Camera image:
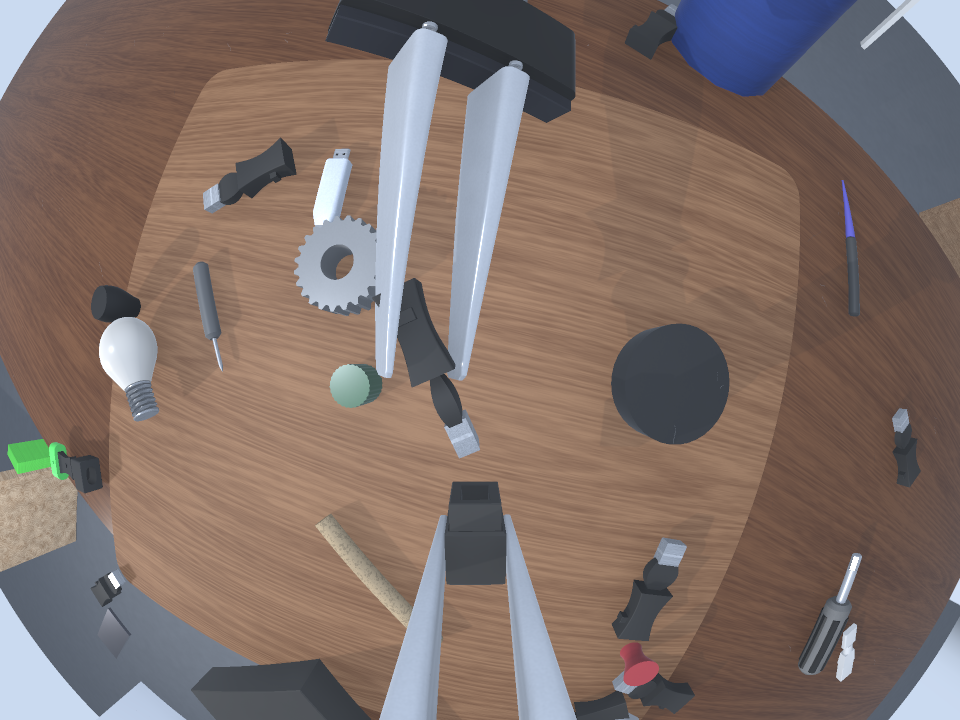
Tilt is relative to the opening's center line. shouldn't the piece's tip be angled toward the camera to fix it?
yes

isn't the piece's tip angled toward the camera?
no

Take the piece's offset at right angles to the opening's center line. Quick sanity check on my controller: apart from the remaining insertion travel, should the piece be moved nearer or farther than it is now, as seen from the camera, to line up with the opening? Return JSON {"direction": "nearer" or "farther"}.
{"direction": "nearer"}

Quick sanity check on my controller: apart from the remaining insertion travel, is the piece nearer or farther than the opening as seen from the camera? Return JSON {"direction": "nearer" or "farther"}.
{"direction": "farther"}

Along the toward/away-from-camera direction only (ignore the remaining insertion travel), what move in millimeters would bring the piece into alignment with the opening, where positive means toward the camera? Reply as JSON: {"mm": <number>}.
{"mm": 3.5}

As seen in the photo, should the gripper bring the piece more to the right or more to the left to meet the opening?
It should bring it more to the right.

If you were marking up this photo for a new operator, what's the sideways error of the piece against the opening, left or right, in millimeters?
Left, 1.6 mm

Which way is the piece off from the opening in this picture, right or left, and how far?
Left, 1.6 mm

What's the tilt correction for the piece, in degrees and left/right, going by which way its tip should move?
23.3° left

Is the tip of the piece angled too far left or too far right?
Too far right

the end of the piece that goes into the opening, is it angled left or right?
right
